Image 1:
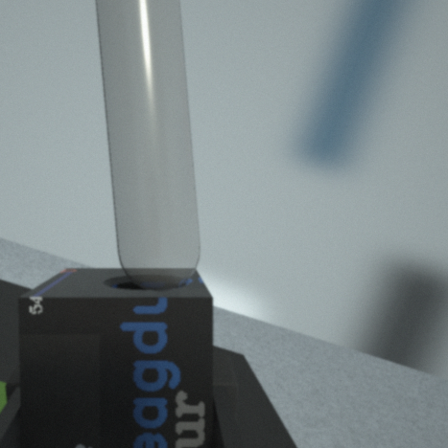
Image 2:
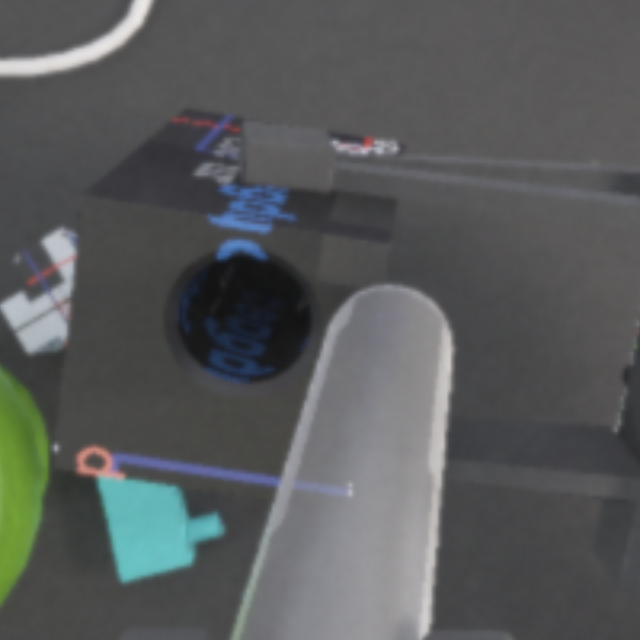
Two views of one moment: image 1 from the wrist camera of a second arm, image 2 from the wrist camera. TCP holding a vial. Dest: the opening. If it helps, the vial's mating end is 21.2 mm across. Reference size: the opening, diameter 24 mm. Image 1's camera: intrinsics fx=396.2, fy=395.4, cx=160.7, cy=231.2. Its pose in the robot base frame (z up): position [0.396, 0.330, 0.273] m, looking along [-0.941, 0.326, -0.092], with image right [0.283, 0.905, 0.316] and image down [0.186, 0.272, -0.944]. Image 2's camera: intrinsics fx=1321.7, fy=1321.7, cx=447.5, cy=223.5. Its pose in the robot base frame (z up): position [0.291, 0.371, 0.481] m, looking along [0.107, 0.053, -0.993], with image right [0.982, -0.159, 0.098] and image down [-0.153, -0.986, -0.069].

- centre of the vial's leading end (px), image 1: (162, 289)
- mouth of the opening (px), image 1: (146, 281)
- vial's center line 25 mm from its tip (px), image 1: (154, 192)
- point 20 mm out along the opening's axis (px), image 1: (146, 219)
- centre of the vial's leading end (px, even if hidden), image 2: (393, 324)
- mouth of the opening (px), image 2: (242, 323)
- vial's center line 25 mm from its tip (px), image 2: (381, 386)
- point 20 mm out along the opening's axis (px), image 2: (225, 362)
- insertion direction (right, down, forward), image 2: [-0.01, -0.24, 0.97]
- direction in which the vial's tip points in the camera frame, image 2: [0.04, -0.32, 0.95]
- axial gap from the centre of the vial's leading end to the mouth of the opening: 2.6 mm
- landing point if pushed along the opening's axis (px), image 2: (394, 319)
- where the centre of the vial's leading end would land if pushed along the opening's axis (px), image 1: (162, 299)
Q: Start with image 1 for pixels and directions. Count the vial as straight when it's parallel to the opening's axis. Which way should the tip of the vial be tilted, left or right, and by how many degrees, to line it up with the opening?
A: Left, 5 degrees
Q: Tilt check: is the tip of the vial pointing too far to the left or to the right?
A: right
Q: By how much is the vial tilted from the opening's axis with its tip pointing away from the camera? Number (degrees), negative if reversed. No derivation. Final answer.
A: -2
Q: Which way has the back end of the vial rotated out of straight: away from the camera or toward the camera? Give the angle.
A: Away from the camera, 2°
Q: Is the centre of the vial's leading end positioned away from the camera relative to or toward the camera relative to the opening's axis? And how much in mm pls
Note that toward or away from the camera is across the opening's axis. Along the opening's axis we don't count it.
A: 26.3 mm toward
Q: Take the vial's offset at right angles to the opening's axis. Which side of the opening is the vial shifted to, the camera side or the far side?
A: The camera side, 26.3 mm.
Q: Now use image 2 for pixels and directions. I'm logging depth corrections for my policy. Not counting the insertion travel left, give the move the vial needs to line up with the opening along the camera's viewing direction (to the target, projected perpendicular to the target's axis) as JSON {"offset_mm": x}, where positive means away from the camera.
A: {"offset_mm": 8.3}
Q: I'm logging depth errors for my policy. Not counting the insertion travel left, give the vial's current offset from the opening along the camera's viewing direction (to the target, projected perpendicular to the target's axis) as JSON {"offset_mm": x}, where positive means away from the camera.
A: {"offset_mm": -8.3}
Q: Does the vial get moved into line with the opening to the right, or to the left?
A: left
